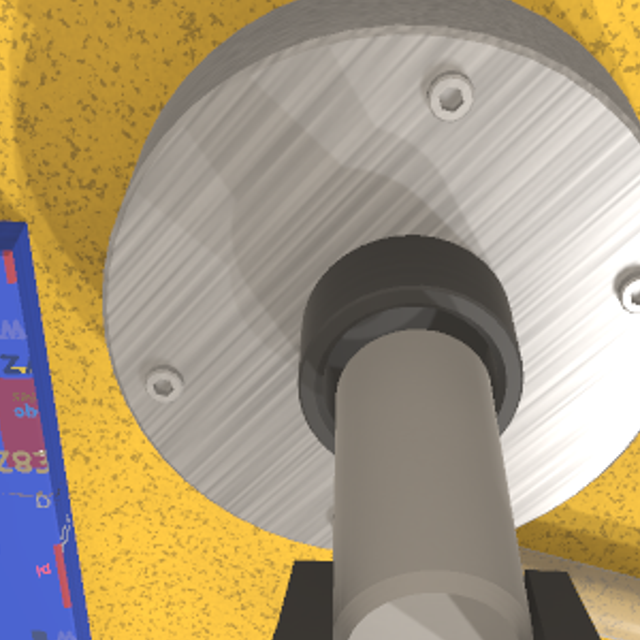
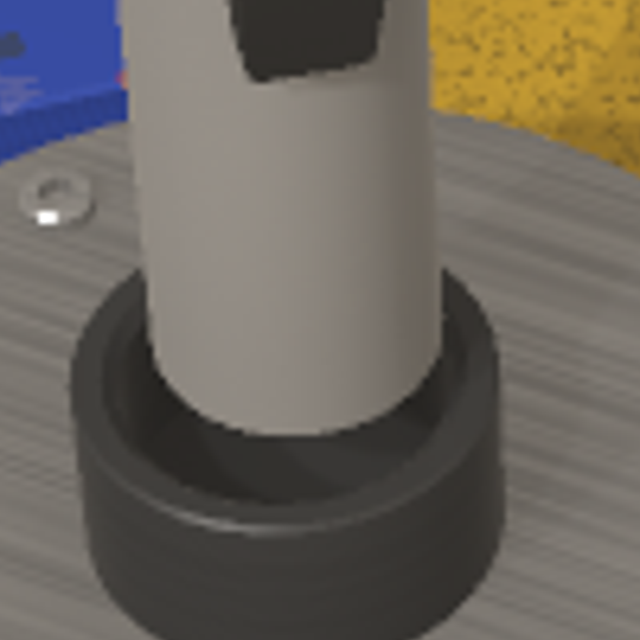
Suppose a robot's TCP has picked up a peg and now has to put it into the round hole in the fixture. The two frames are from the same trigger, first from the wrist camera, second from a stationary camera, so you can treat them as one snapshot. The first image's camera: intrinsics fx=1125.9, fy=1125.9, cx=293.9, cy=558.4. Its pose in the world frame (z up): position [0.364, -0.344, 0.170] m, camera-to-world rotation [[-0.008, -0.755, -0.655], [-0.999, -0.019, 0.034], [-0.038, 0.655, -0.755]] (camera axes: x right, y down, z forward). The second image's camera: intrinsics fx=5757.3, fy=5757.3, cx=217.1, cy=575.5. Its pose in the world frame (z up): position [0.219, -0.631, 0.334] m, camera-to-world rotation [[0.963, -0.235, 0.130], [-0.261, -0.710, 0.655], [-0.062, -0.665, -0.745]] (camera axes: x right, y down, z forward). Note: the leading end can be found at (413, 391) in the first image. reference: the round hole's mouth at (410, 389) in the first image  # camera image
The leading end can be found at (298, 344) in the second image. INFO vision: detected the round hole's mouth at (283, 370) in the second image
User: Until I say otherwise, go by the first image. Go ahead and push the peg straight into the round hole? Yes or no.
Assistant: Yes. It's lined up and straight, so guide it straight in.
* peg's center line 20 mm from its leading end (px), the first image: (419, 481)
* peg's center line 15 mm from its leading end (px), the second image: (287, 193)
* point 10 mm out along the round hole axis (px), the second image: (276, 271)
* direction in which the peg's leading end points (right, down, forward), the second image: [0.06, 0.67, 0.74]
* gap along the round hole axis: 2 mm
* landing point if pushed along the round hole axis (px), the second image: (300, 368)
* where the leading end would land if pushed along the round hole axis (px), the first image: (412, 382)
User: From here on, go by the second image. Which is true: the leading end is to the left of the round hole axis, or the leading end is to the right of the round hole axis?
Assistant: right
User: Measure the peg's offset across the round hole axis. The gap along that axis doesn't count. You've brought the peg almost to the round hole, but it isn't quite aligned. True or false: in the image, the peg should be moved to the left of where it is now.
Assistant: True
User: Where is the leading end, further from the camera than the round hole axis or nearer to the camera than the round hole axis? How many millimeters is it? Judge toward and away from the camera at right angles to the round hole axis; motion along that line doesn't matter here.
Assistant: 0 mm
